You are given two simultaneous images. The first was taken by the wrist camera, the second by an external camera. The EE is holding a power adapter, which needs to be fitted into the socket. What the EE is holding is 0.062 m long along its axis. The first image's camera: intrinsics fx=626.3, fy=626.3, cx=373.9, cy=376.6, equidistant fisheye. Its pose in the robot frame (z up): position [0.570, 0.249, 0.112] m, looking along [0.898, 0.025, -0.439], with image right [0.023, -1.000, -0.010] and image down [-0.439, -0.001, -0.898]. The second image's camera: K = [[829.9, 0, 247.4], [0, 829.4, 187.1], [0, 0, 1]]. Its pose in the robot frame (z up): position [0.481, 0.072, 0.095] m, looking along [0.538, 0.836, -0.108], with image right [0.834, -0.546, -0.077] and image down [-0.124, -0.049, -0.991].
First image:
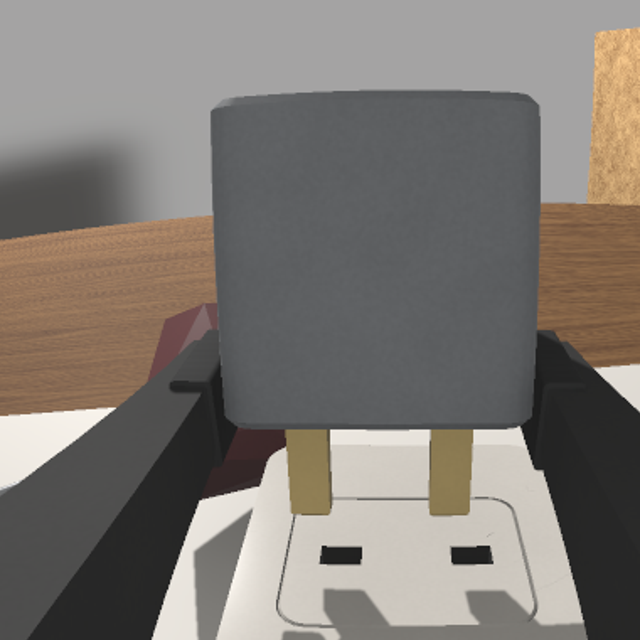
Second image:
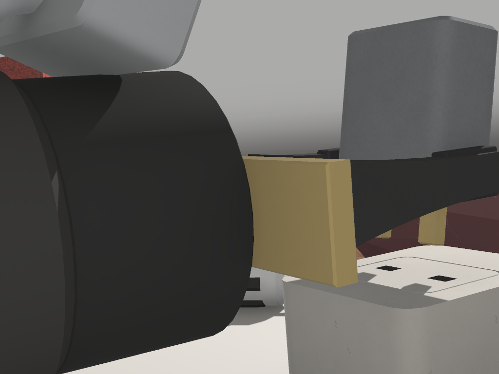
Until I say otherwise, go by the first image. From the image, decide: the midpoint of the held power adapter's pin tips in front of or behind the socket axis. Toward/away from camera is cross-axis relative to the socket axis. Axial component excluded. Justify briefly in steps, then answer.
The first image: tip at (380, 511), socket at (406, 556)
The second image: tip at (403, 241), socket at (414, 273)
Let g be the gap along the axis, d the offset away from the first image's camera, and s the offset to the right in the first image
s ≈ -4.4 mm
In the first image it looks 7.1 mm out along the axis: 0.74 g + 0.67 d + 0.02 s = 7.1
In the second image it looks 9.5 mm out along the axis: 0.98 g + 0.15 d - 0.16 s = 9.5
Solving: g = 8.8 mm, d = 1.0 mm
Answer: behind
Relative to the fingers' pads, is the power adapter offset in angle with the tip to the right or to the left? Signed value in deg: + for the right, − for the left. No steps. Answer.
0
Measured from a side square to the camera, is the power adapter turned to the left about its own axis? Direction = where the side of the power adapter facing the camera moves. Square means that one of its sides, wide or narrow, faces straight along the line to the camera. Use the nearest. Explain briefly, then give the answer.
Across its tip, its midline runs from (293, 510) to (467, 511)
Square to the camera, that would run from (292, 511) to (467, 509)
So it's rolled about 2° to the left
Answer: yes
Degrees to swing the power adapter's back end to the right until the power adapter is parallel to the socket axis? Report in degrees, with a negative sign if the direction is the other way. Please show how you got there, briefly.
Tip at (380, 511)
50 mm back along its center line: (376, 189)
If it were straight, that would be at (377, 193)
The difference has a component of 2.8 px to the left
At about 7.45 px/mm, that's 2.8 / 7.45 = 0.4 mm
Its back end leans asin(0.4 / 50) = 0° that way
Answer: 0
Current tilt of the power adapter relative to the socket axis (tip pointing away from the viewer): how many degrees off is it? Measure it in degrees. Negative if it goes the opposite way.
-11
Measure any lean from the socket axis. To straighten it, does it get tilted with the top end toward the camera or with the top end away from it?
Top toward
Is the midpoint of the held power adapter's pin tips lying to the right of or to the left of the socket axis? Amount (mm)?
4.4 mm left
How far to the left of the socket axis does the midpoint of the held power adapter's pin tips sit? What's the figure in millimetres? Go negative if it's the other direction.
4.4
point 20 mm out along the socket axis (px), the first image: (409, 457)
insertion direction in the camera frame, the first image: [0.01, 0.90, 0.44]
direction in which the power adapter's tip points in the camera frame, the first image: [0.01, 0.96, 0.27]
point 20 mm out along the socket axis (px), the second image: (410, 205)
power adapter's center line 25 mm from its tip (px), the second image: (410, 156)
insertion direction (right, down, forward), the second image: [0.08, 0.99, 0.11]
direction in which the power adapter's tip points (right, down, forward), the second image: [-0.07, 1.00, 0.00]
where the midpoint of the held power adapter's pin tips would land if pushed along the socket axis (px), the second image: (405, 270)
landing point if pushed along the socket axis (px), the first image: (380, 552)
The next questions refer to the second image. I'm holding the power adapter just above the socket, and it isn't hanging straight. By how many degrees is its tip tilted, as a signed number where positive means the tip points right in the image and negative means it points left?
-7°
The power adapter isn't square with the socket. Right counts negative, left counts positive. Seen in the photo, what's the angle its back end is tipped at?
-7°
